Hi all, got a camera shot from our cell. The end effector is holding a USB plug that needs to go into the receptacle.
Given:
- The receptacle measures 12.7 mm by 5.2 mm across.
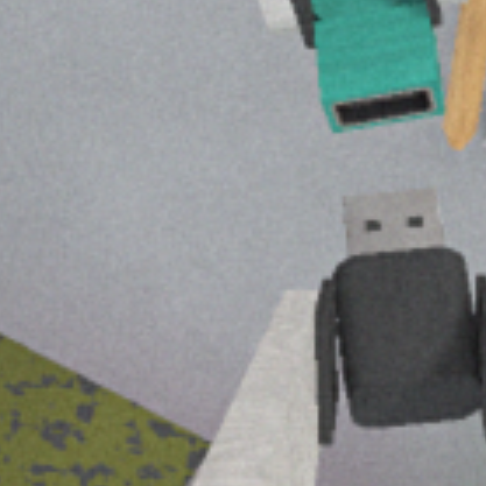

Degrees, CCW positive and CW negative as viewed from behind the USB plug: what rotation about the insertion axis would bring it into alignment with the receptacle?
8.9°

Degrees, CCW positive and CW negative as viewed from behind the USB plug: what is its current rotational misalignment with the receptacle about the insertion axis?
-8.9°

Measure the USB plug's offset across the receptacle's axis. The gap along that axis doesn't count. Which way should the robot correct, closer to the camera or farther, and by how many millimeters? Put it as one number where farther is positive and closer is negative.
+4.1 mm

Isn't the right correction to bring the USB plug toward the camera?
No

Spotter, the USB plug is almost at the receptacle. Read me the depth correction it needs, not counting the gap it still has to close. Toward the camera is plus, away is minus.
-4.1 mm

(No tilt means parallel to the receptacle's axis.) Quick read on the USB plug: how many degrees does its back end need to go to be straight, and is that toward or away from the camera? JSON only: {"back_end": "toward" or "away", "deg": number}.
{"back_end": "away", "deg": 11.9}
